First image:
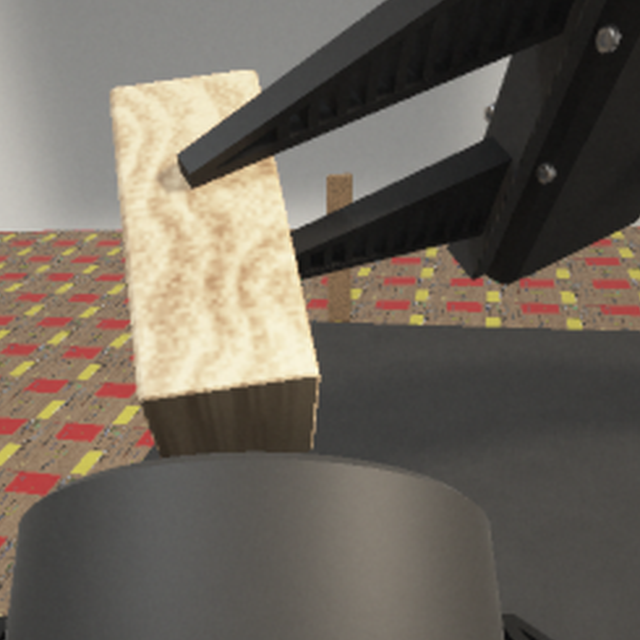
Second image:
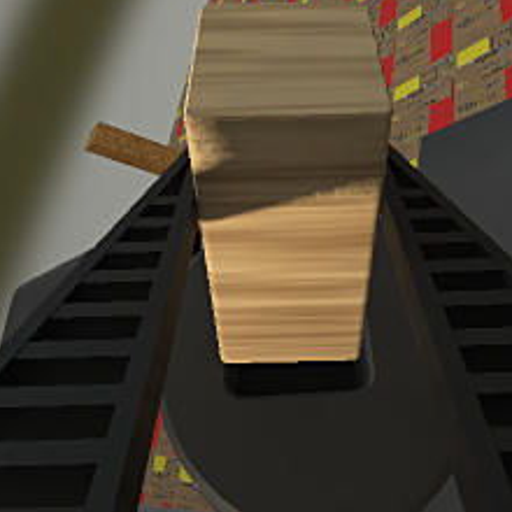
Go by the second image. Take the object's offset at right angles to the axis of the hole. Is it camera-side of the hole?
Yes.

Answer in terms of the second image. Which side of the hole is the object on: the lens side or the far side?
the lens side

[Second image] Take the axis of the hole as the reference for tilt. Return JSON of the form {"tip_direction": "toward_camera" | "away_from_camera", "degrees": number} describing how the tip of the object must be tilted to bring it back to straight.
{"tip_direction": "away_from_camera", "degrees": 8}

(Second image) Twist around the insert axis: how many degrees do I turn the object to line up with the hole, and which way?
2°, counterclockwise

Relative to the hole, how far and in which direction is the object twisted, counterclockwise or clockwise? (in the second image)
It's twisted 2° clockwise.

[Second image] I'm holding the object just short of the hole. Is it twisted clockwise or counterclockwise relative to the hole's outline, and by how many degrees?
Clockwise, 2 degrees.

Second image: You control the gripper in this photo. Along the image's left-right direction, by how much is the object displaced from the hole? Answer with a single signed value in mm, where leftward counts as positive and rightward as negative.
+1.6 mm
